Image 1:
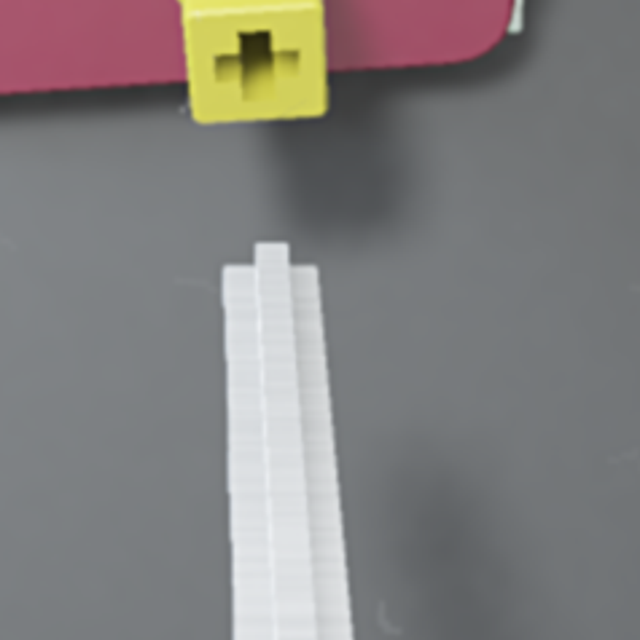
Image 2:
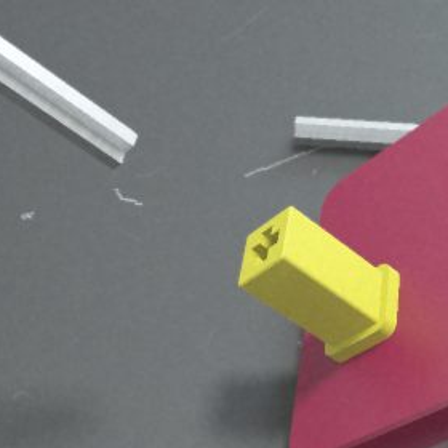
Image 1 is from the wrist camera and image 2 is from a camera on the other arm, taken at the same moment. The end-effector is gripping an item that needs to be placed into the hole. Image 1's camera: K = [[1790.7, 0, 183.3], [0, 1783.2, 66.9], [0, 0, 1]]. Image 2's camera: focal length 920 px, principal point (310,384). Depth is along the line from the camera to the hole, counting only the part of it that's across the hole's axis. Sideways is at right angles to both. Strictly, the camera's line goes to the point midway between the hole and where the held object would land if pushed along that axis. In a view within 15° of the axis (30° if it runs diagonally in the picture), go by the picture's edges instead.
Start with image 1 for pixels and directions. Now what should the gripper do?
Turn the item 5 degrees counterclockwise, as seen from its back end. Then push it straight in.
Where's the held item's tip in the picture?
(270,278)
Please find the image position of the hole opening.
(256,66)
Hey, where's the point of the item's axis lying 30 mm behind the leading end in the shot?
(286,543)
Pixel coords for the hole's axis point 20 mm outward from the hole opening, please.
(264,184)
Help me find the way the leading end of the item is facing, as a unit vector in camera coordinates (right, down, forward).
[0.00, -0.56, 0.83]
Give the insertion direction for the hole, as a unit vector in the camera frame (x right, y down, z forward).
[0.00, -0.56, 0.83]
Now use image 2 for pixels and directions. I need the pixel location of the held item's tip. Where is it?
(123,150)
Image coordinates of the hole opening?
(264,245)
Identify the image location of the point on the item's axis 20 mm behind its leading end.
(24,82)
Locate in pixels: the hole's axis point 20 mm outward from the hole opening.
(183,189)
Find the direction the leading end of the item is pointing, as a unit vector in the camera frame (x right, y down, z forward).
[0.73, 0.44, 0.52]
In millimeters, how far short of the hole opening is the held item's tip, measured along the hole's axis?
33.0 mm
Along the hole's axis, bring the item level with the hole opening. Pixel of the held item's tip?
(262,246)
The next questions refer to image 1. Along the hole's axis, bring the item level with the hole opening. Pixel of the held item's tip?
(257,69)
